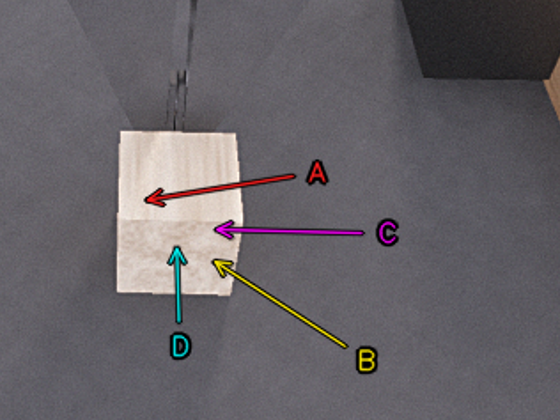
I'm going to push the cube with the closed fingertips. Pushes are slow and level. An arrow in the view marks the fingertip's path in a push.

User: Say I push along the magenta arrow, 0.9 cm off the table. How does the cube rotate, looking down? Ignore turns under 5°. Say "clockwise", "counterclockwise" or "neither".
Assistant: neither
